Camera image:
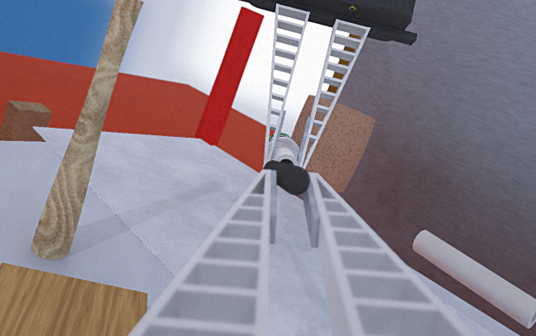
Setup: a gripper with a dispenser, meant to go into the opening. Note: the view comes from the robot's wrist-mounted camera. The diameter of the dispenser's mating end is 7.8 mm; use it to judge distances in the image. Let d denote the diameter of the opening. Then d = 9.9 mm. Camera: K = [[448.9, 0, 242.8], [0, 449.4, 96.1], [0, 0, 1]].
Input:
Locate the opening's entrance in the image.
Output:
(286, 167)
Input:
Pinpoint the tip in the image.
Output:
(264, 165)
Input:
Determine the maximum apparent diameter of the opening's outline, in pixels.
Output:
17
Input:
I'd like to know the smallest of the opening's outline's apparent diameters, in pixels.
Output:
16
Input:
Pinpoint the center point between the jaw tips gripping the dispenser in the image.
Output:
(289, 183)
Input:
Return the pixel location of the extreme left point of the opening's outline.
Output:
(277, 167)
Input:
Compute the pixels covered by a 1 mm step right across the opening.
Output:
1.7
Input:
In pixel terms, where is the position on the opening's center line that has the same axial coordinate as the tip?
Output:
(286, 167)
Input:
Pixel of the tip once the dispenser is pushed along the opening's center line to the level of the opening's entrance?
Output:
(264, 165)
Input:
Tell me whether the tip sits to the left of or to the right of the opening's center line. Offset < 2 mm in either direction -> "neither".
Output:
left
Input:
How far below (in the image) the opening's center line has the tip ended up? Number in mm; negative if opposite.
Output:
-0.8
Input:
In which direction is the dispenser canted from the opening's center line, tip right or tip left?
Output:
left
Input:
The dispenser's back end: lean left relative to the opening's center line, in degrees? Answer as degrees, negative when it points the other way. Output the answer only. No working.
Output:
-5.3
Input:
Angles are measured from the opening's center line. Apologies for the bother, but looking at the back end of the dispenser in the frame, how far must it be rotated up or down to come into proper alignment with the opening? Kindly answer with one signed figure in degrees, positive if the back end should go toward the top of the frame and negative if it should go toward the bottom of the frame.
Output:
-4.3°
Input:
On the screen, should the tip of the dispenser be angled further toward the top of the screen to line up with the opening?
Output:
Yes
